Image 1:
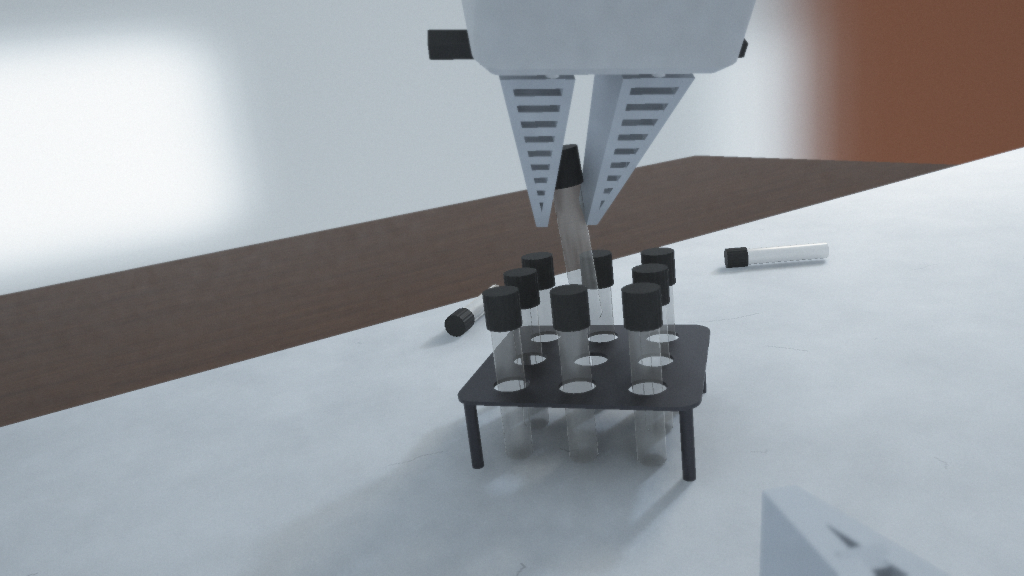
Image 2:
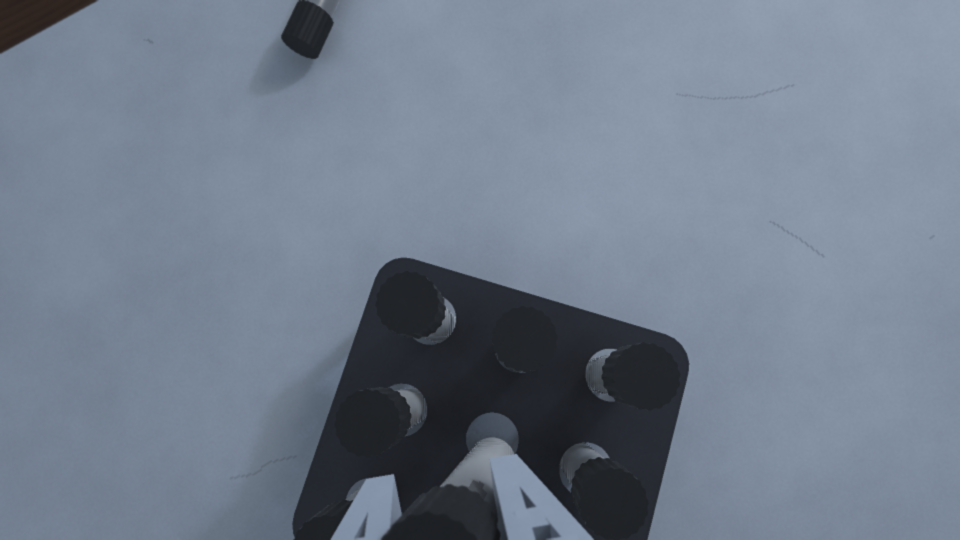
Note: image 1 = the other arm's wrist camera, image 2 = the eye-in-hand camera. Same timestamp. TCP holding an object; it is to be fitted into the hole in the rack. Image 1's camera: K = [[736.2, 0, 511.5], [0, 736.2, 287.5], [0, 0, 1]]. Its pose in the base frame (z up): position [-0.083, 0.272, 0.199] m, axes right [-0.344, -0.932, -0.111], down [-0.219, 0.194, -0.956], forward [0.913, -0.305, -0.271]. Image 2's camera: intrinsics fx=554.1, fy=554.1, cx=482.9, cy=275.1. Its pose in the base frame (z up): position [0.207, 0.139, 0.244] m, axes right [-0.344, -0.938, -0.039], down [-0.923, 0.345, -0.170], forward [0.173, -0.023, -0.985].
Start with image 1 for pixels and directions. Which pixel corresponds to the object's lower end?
[588, 316]
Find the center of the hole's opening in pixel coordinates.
[590, 358]
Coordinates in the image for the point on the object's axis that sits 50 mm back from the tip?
[568, 201]
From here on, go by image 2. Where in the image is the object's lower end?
[492, 461]
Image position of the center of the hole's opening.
[492, 439]
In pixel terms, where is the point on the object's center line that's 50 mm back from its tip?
[459, 521]
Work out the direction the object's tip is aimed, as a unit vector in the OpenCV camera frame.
[0.12, 0.14, 0.98]
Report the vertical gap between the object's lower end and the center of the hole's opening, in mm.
20 mm
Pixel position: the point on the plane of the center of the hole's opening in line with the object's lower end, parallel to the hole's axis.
[494, 449]
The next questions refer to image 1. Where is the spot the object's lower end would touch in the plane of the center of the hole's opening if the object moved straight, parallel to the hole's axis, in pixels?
[592, 361]
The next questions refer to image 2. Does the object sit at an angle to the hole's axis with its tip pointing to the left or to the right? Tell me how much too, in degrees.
right, 5°
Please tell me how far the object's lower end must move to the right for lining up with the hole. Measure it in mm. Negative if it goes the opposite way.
-1
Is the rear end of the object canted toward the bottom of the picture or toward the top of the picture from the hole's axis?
down
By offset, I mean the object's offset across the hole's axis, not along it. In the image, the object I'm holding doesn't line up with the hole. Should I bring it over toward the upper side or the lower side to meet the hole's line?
upper
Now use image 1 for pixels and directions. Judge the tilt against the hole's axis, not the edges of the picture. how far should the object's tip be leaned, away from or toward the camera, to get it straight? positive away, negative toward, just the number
-2°
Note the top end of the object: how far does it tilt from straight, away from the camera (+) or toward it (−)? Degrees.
-2°
